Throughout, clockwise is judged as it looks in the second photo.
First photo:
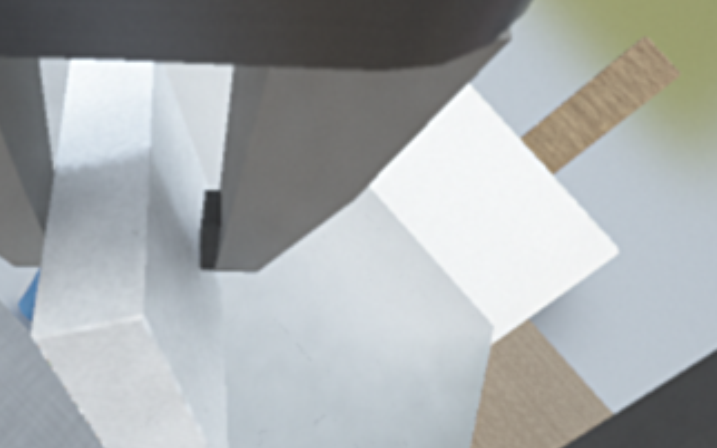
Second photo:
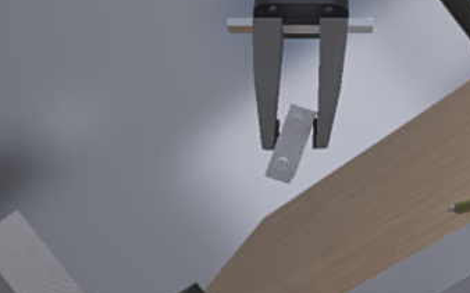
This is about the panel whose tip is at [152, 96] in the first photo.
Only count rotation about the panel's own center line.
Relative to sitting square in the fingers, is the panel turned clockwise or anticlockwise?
Clockwise
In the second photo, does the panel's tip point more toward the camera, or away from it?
Toward
